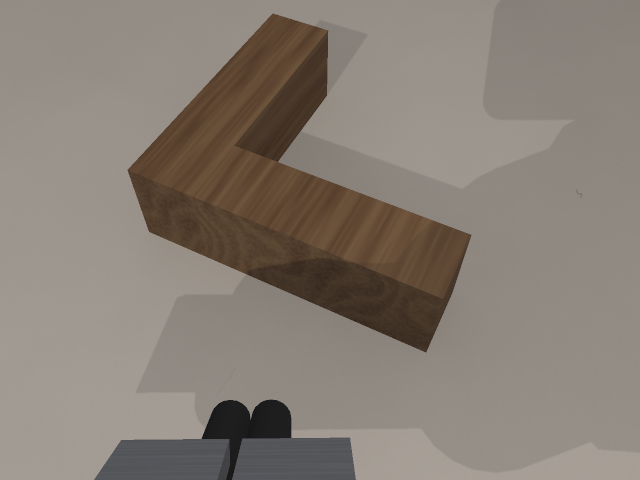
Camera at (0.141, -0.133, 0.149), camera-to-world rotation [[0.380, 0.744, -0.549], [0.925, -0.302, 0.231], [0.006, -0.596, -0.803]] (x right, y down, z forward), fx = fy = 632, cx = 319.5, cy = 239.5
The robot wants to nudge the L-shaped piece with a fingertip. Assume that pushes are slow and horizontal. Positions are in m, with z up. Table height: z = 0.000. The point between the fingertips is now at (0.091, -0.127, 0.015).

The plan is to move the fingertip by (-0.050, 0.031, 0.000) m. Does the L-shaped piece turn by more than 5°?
Yes.
